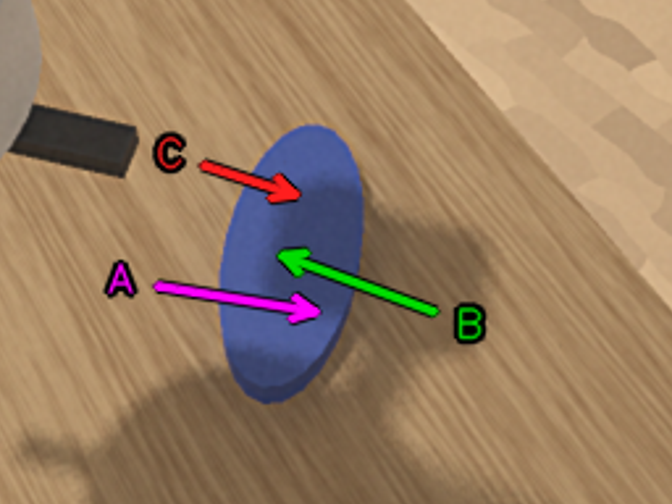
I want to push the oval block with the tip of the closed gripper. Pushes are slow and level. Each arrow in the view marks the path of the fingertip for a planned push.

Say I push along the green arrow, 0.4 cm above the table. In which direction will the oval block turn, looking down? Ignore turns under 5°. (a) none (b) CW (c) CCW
a
